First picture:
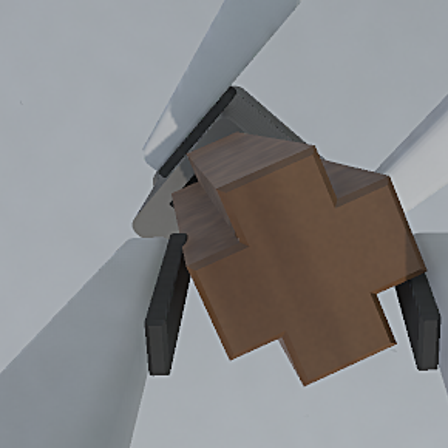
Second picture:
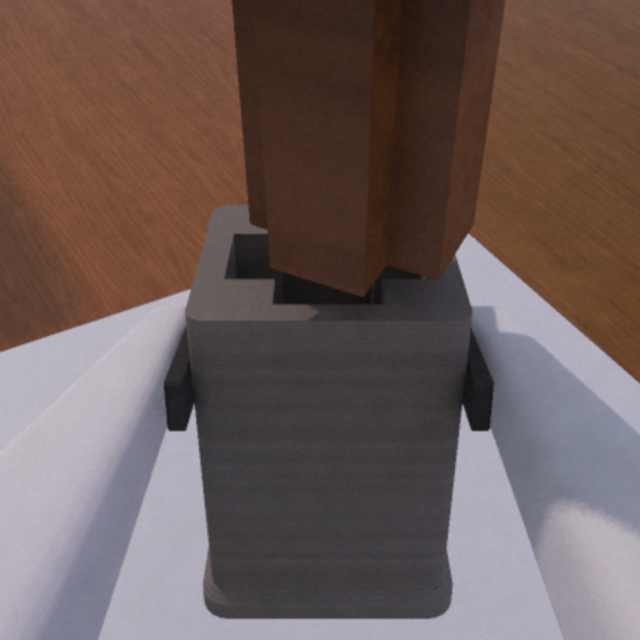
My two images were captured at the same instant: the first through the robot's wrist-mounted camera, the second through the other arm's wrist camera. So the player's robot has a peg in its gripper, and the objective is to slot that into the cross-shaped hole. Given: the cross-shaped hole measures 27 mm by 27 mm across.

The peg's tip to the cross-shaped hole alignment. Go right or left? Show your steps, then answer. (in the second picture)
Tip at [361, 229], cross-shaped hole at [328, 255]
Gap along the axis ≈ 6.6 mm
Pushed straight in, it lands at [360, 276]
Its miss has a component of 32.2 px right
Scale that way ≈ 7.51 px/mm
Offset = 32.2 / 7.51 = 4.3 mm
Final answer: left
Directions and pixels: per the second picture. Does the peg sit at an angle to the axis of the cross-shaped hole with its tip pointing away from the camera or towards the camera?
away
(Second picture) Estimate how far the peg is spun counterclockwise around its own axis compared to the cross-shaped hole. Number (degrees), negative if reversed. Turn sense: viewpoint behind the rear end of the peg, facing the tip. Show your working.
Across its tip, its midline runs from [278, 205] to [450, 254]
Matched to the cross-shaped hole, that would run from [267, 229] to [455, 228]
So it's rolled about 27° clockwise
Final answer: -27
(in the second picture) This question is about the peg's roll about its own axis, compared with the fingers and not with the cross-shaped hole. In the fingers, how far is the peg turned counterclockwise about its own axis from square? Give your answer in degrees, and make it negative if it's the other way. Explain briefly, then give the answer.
Across its tip, its midline runs from [278, 205] to [450, 254]
Square in the fingers, that would run from [300, 190] to [430, 273]
So it's rolled about 22° counterclockwise
Final answer: 22
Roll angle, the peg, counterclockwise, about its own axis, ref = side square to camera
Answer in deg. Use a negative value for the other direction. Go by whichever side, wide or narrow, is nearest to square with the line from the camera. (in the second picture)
-24
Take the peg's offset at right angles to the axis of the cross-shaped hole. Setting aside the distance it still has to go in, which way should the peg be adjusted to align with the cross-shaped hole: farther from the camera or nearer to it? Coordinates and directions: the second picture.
Farther
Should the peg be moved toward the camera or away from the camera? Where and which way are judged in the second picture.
away from the camera
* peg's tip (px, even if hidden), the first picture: [234, 195]
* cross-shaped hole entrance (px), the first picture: [232, 219]
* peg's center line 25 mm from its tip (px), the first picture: [244, 205]
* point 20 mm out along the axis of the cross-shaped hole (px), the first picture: [228, 242]
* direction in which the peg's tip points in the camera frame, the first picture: [-0.15, -0.17, 0.97]
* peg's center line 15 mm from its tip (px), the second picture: [364, 121]
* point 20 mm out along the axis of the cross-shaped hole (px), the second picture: [328, 109]
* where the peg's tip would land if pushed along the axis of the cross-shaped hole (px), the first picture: [235, 188]
